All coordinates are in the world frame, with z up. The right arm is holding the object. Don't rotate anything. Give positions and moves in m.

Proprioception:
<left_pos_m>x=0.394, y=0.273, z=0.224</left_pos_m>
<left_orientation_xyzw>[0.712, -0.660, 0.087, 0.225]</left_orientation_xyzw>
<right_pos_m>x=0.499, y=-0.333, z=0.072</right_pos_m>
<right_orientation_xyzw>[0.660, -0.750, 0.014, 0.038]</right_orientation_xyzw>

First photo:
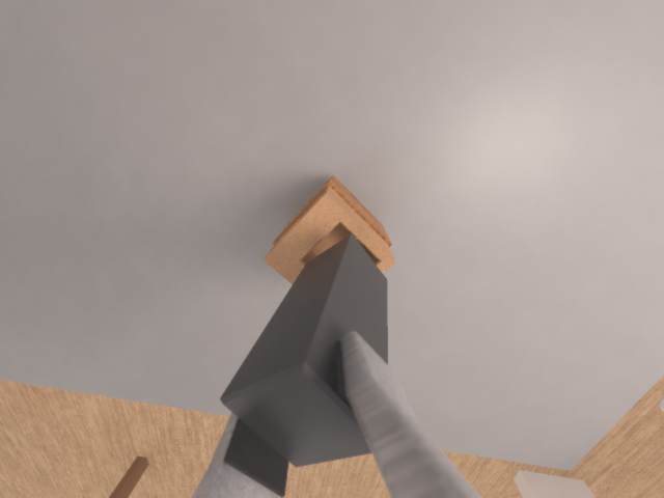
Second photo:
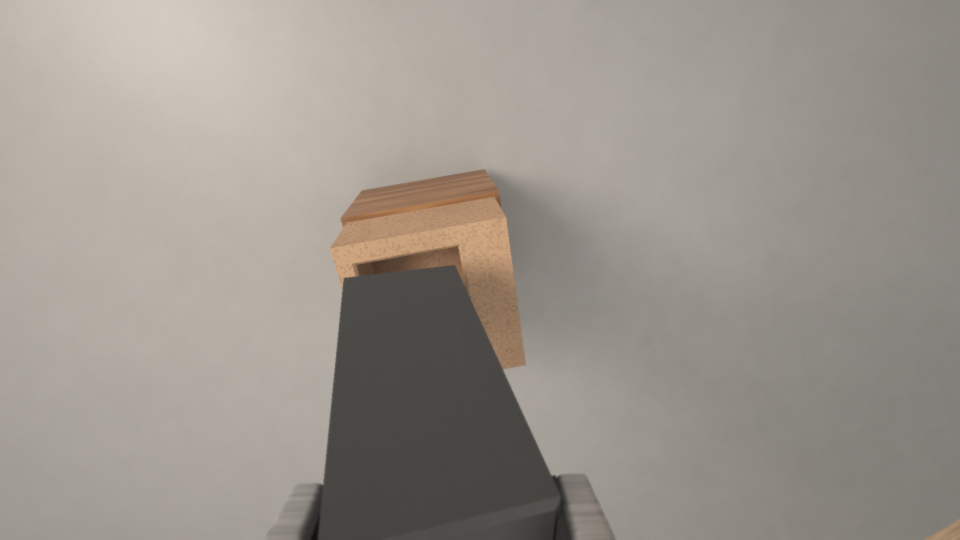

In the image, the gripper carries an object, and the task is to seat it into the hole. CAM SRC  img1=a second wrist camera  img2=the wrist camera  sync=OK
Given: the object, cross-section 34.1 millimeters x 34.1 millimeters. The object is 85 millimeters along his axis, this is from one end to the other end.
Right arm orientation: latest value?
[0.660, -0.750, 0.014, 0.038]

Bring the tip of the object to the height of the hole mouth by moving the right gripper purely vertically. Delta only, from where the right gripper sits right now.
x=0.000, y=0.000, z=-0.014

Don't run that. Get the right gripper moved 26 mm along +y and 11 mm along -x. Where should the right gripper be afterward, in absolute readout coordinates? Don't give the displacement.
x=0.488, y=-0.307, z=0.072
